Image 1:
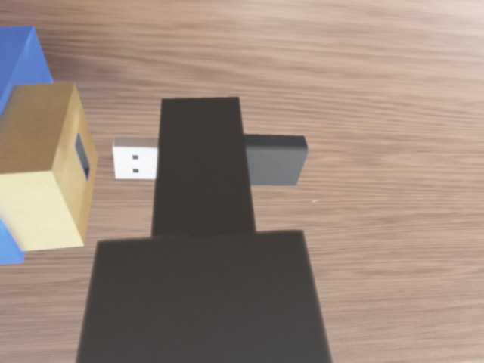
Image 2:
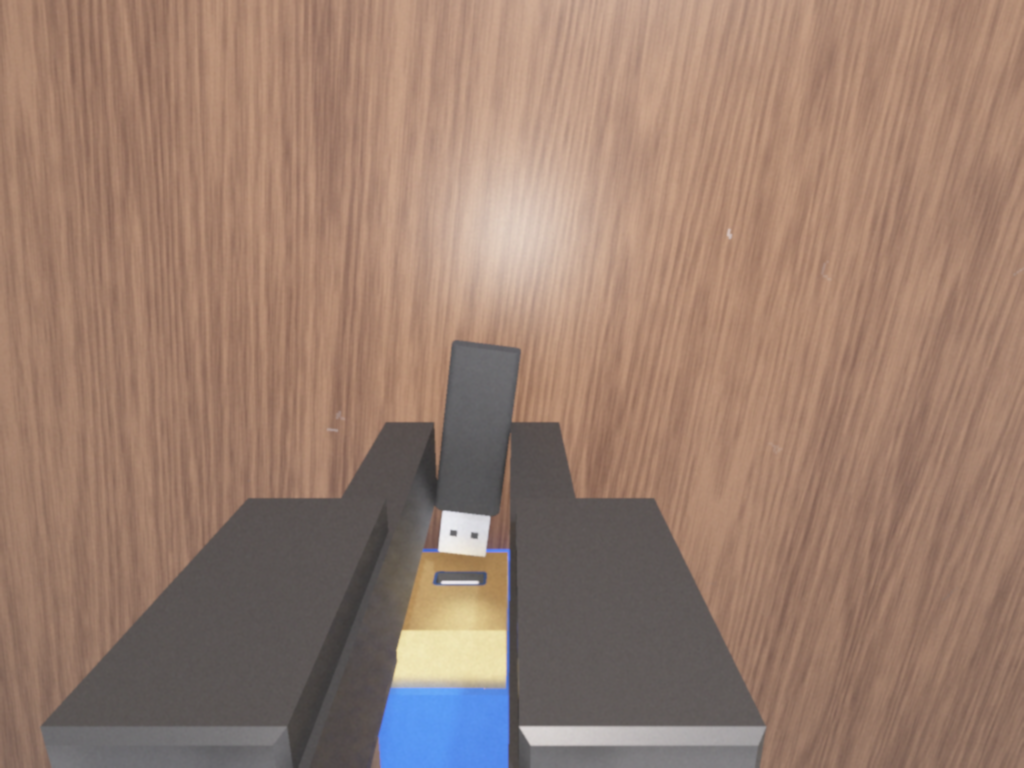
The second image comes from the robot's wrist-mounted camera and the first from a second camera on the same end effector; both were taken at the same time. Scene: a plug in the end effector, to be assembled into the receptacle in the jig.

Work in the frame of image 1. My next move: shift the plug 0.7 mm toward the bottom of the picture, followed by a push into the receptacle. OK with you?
No. That move goes the wrong way. Swing the plug's back end 4.9° toward the top of the picture and 5.4° nearer to the camera, pivoting on its tip. Move the plug 0.7 mm toward the top of the picture. Then slide it straight in.
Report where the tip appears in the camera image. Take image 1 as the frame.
(114, 158)
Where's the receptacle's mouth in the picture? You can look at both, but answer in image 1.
(82, 157)
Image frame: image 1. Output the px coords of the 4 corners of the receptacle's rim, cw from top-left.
(78, 134), (89, 167), (87, 179), (75, 146)
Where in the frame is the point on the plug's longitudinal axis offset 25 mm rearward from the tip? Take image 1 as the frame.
(204, 159)
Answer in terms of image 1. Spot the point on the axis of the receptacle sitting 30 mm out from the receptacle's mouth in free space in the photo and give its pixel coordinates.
(193, 150)
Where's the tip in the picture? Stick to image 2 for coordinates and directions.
(462, 550)
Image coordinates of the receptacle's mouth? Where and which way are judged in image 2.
(460, 578)
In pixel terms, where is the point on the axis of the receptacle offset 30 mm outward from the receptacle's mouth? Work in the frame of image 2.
(457, 471)
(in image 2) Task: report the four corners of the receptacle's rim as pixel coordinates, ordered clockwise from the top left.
(437, 573), (484, 573), (483, 583), (435, 583)
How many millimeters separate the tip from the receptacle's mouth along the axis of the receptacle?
8.4 mm
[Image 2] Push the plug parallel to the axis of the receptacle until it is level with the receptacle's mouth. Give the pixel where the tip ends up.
(462, 578)
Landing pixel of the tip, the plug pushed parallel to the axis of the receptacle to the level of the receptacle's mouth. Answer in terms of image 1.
(83, 160)
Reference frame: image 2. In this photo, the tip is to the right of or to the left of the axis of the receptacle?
Right
